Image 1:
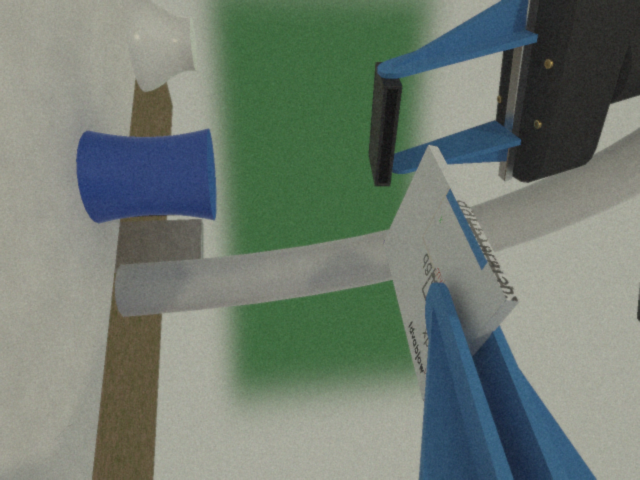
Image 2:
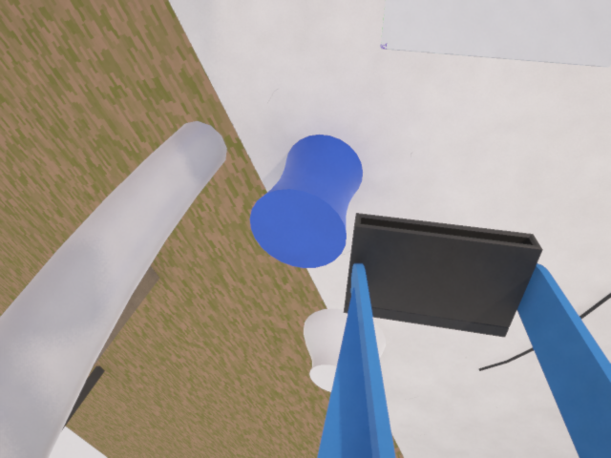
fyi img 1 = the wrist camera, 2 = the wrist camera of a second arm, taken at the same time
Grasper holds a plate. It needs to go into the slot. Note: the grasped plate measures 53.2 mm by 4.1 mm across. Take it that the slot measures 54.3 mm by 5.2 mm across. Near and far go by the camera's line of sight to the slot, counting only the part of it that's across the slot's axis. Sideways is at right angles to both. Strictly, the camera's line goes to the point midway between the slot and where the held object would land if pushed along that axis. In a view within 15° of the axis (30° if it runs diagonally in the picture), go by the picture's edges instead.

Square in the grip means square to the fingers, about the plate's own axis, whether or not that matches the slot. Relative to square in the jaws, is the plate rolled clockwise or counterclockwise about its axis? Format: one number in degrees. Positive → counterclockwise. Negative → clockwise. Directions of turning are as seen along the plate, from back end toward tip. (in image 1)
-12

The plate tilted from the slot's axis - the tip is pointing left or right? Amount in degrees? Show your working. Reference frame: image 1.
Tip at [407, 198]
30 mm back along its center line: [424, 243]
If it were straight, that would be at [421, 242]
The difference has a component of 2.5 px right
At about 2.65 px/mm, that's 2.5 / 2.65 = 0.9 mm
Its back end leans asin(0.9 / 30) = 2° that way, so its tip points left
Answer: 2° left

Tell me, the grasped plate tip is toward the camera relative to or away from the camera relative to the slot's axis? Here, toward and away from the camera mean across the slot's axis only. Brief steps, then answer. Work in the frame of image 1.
Image 1: tip at [407, 198], slot at [387, 140]
Image 2: tip at [484, 56], slot at [444, 229]
Let g be the gap along the axis, d the offset away from image 1's camera, and s the offset to the right in image 1
s ≈ 1.6 mm
In image 1 it looks 26.7 mm out along the axis: 0.47 g + 0.88 d - 0.01 s = 26.7
In image 2 it looks 44.9 mm out along the axis: 0.88 g - 0.26 d - 0.39 s = 44.9
Solving: g = 52.4 mm, d = 2.4 mm
Answer: Away

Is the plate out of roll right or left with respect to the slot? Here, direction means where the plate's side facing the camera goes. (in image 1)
Right

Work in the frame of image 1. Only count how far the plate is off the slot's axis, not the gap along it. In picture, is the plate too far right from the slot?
Yes

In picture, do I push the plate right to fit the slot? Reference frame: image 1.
No

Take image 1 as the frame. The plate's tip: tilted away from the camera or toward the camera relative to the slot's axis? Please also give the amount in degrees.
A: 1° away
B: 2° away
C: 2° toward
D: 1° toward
C

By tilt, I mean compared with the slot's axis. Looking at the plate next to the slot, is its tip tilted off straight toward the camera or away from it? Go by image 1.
Its tip is tilted off toward the camera.
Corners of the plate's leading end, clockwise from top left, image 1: [428, 144], [437, 146], [391, 243], [383, 241]
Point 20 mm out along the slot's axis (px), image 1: [392, 159]
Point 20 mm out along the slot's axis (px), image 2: [459, 172]
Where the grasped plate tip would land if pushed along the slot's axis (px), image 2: [439, 232]
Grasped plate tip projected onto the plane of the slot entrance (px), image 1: [391, 143]

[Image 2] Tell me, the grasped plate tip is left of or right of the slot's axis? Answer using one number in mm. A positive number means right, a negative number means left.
-1.2

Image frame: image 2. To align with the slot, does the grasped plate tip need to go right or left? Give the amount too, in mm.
1.2 mm right

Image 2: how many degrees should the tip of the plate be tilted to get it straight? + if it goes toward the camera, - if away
+3°

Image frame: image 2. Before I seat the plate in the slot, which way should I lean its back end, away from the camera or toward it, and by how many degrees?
Away from the camera, by 3 degrees.
